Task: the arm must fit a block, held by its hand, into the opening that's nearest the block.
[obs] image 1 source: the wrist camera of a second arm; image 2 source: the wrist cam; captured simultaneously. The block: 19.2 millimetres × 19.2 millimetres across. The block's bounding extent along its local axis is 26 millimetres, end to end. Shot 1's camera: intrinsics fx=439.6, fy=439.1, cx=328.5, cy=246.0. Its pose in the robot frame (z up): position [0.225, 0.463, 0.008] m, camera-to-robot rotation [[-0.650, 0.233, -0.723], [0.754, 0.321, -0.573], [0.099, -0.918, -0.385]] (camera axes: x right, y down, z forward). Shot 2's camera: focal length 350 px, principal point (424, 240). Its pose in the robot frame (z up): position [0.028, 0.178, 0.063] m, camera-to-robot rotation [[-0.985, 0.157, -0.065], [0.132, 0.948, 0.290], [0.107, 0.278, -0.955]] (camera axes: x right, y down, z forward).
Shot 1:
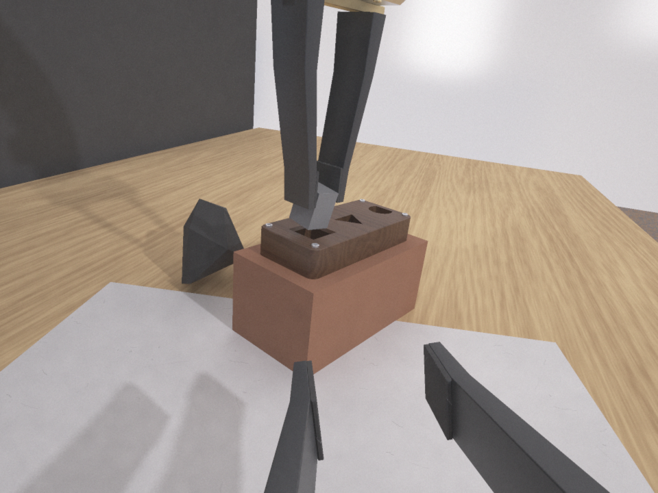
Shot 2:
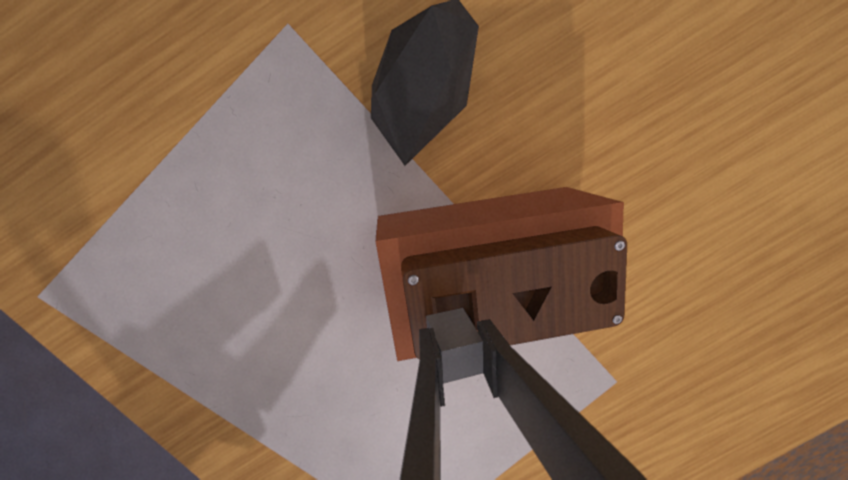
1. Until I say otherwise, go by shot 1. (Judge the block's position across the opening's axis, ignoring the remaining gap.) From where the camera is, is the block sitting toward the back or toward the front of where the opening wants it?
front
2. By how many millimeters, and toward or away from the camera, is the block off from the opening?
6.8 mm toward the camera.
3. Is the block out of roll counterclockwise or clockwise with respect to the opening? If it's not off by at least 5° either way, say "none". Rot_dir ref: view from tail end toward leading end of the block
none
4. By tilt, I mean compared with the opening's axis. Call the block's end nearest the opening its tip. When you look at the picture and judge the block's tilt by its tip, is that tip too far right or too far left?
The tip is too far left.
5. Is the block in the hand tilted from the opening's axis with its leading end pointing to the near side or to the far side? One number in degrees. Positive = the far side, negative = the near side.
0
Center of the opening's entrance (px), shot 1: (312, 230)
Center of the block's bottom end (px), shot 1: (308, 222)
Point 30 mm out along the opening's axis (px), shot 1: (316, 189)
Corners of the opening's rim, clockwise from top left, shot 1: (292, 229), (311, 223), (332, 231), (313, 238)
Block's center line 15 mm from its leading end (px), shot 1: (314, 202)
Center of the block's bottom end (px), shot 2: (445, 327)
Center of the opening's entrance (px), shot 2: (456, 313)
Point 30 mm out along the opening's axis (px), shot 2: (468, 345)
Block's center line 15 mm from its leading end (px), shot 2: (454, 346)
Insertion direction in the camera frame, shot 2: [-0.11, -0.28, 0.95]
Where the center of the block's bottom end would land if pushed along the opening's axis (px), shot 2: (442, 319)
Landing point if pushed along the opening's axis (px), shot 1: (307, 233)
